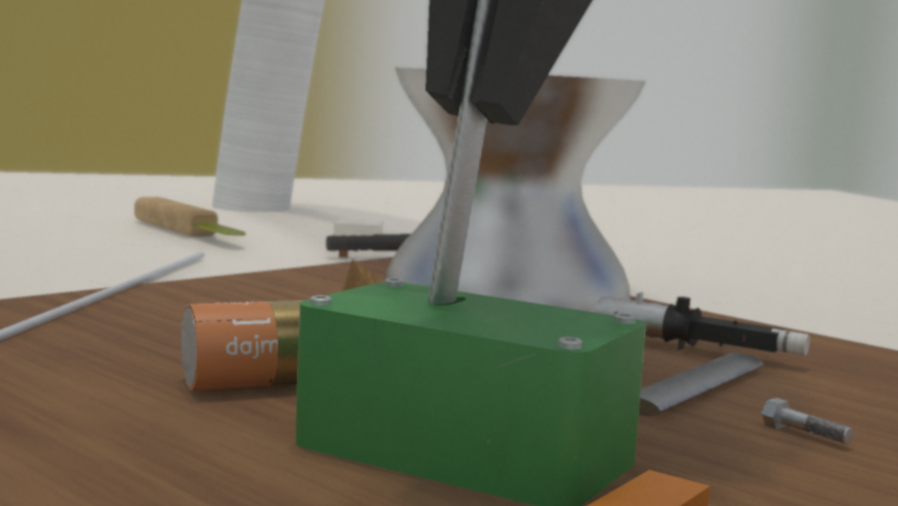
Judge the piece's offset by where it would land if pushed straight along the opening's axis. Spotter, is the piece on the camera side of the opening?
Yes

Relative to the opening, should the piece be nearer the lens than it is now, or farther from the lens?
Farther

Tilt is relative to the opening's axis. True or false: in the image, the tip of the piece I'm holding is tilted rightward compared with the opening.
False

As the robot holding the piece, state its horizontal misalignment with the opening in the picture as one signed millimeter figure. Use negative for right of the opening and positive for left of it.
+2 mm
